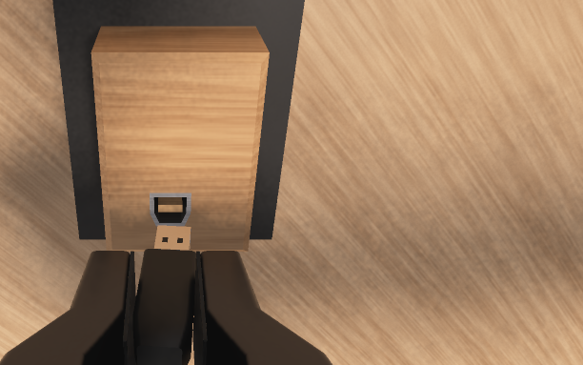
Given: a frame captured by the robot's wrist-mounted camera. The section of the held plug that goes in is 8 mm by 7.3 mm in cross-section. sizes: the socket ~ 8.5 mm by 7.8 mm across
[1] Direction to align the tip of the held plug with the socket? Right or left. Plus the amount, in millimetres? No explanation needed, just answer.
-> left, 0.9 mm
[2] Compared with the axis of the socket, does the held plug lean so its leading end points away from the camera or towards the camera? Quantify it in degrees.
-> towards, 5 degrees
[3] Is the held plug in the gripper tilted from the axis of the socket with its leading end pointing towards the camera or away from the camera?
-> towards
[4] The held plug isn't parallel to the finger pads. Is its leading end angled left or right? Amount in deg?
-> right, 5 degrees
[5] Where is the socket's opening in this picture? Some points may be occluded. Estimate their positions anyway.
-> [170, 210]
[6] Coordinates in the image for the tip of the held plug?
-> [174, 237]
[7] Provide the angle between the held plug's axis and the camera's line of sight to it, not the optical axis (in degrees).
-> 38 degrees
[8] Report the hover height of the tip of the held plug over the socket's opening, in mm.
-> 13.6 mm
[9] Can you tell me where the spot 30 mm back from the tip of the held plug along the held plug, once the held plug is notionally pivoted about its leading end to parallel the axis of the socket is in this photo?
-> [176, 318]
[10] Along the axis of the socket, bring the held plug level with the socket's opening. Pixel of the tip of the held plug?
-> [173, 209]
